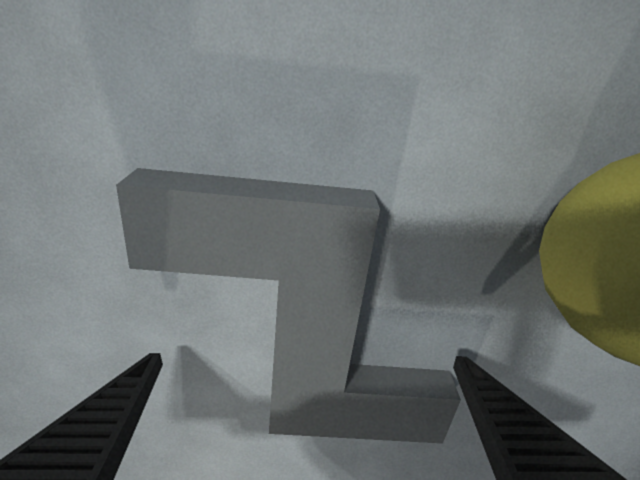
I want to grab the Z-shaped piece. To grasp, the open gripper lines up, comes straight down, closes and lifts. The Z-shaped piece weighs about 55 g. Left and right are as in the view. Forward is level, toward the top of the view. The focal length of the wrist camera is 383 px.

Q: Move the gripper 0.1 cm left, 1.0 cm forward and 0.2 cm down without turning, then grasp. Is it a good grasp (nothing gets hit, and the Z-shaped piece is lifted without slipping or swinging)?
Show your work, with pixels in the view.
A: Open fingertips: (155, 332) and (455, 335)
Their height above the table: 0.9 cm
Way in: clear.
The fingers overlap it by 0.4 cm from their tips.
Width at the pads: 2.5 cm
Once gripped, the pads press on it head-on.
Weight: about 55 g
Center of mass: (314, 327), 0.1 cm horizontally from the middle of where it's gripped
The pads can hold that.
Answer: Yes
